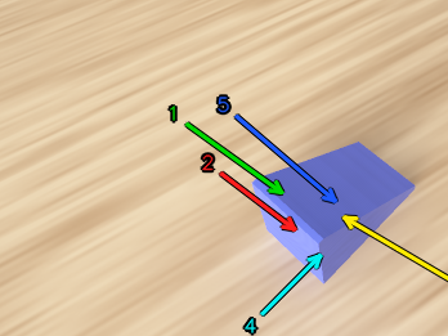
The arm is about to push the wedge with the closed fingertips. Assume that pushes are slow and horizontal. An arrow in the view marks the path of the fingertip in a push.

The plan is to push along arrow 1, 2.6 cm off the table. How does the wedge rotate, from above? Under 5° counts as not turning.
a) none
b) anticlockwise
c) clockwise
b
